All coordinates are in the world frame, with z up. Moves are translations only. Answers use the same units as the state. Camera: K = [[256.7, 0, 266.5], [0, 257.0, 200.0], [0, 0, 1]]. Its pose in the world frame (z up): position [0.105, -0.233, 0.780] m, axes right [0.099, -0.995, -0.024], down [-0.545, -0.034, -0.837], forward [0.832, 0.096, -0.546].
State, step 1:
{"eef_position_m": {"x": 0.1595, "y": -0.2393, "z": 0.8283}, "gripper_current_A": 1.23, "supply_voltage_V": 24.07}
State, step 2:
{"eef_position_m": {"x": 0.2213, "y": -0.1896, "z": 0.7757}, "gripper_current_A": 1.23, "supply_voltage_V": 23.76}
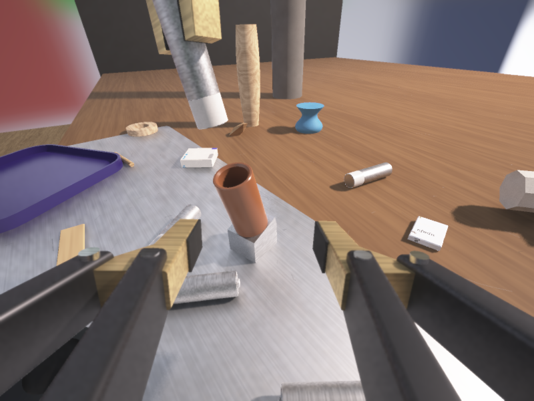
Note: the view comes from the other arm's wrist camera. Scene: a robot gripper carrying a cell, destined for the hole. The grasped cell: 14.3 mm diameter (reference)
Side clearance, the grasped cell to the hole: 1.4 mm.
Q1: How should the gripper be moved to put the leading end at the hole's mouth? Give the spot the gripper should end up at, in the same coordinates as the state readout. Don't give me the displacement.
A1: {"x": 0.2292, "y": -0.1939, "z": 0.7459}
